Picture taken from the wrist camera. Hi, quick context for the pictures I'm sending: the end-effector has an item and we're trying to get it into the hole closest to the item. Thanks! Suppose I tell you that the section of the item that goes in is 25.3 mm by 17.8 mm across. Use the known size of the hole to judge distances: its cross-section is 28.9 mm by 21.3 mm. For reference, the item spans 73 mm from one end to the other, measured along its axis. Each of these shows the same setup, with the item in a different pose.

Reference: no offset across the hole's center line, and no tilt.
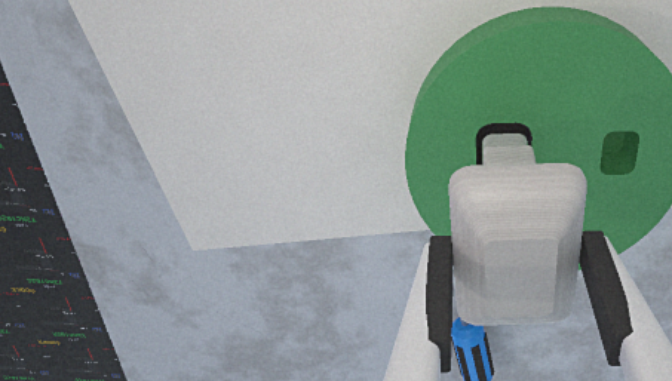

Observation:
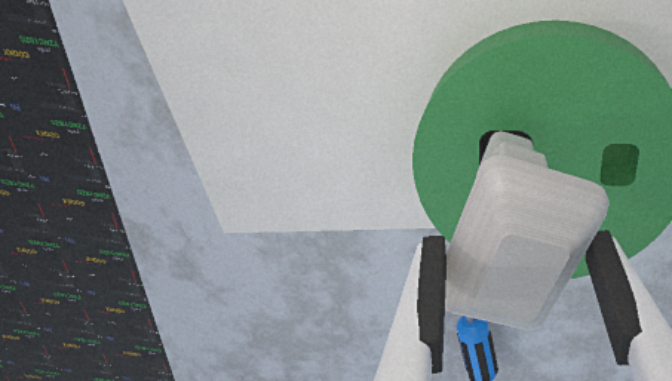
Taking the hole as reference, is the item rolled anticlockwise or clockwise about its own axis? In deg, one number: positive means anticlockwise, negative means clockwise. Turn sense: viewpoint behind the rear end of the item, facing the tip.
-20
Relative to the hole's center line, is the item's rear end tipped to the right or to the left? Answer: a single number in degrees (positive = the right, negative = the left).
6
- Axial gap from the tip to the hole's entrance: 10.0 mm

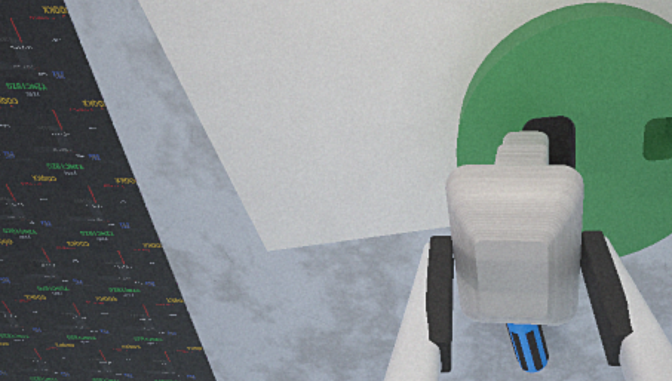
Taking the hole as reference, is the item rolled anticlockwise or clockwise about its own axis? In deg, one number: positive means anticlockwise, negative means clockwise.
-2
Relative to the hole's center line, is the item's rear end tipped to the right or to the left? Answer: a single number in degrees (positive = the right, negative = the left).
-6
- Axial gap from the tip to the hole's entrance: 15.9 mm

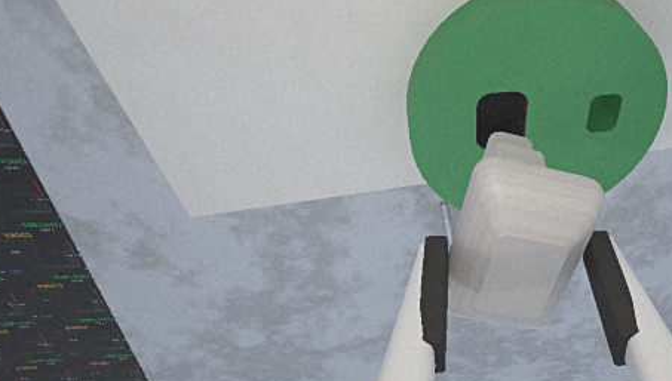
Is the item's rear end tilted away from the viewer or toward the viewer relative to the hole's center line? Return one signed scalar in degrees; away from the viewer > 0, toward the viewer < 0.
-12
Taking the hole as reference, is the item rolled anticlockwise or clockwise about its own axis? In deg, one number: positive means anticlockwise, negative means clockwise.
-15
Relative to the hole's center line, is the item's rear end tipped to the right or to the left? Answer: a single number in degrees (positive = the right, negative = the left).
-5
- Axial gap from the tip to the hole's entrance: 27.6 mm

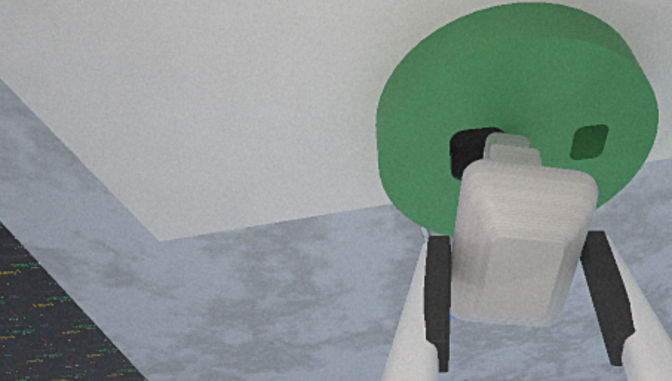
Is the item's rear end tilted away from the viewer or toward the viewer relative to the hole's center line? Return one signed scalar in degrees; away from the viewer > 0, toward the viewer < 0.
-20
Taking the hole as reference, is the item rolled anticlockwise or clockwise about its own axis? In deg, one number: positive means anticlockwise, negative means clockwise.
-10
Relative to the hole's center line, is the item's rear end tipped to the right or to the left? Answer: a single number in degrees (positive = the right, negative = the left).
-4
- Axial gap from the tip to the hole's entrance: 6.2 mm

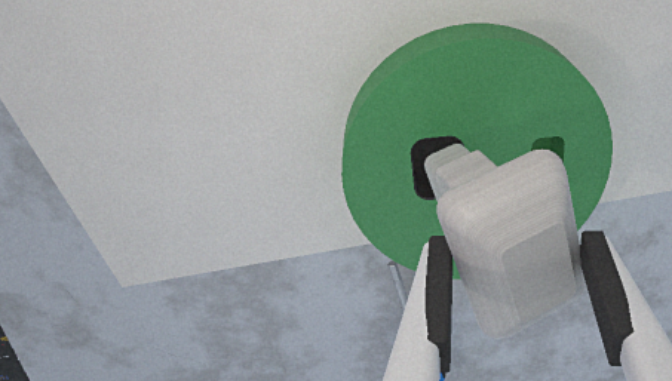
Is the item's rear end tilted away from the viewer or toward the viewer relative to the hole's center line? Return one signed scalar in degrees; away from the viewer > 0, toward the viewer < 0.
-2
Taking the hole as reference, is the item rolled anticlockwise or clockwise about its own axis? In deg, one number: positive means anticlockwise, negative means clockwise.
13
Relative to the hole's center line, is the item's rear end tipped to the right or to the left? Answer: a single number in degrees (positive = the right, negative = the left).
15
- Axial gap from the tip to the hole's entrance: 14.0 mm

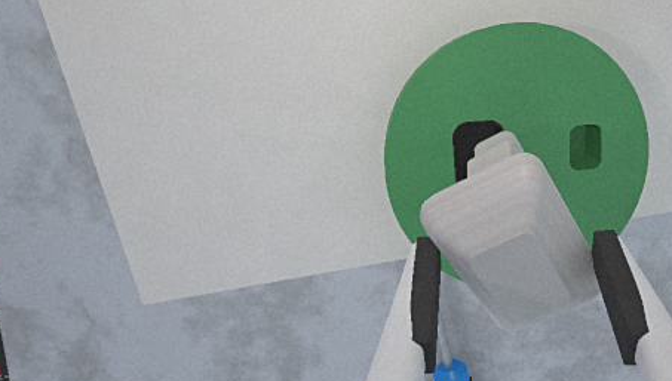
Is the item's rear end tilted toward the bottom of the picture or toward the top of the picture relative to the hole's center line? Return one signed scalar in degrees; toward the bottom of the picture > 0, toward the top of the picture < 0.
17
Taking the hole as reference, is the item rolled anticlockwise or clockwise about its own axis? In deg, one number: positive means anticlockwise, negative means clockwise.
28
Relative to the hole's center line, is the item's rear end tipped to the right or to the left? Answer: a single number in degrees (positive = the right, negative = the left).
-8
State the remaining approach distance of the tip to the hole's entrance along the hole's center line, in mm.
Can't tell exactly from nearly end-on: probably 1 to 25 mm. A look from the side would settle it.

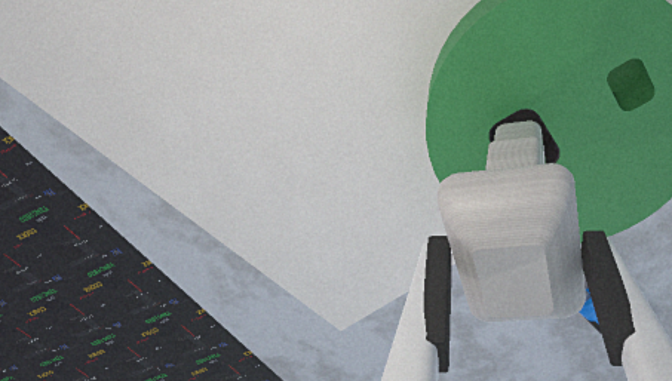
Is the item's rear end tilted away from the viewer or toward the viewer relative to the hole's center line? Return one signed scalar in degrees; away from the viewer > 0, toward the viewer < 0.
2
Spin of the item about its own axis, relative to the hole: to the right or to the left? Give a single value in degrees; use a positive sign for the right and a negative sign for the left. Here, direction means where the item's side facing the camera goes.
21
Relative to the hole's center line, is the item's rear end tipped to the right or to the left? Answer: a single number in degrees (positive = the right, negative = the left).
-8
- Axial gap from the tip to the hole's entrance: 8.1 mm
